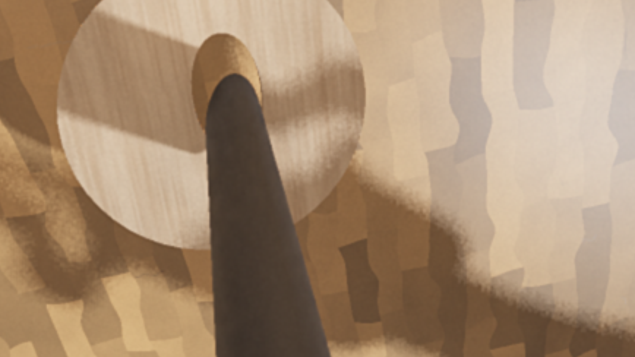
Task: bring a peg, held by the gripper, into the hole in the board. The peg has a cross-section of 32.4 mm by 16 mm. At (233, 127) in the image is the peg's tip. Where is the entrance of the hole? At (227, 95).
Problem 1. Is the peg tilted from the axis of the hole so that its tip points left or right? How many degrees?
Right, 3.3°
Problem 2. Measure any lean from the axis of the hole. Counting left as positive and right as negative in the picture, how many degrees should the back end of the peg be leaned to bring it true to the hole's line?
-3.3°
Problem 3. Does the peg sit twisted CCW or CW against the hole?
It sits twisted 9.3° CW.
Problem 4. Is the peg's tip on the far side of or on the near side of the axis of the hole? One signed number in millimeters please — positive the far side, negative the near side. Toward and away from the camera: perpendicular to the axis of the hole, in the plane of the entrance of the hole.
+6.1
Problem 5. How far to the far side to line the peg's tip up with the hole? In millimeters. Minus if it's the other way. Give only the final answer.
-6.1
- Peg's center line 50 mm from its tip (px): (246, 212)
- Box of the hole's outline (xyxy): [191, 32, 262, 152]
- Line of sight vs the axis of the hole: 18.5°
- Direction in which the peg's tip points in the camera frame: [-0.01, -0.45, 0.89]
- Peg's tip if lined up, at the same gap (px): (231, 107)
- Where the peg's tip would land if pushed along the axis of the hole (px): (229, 115)
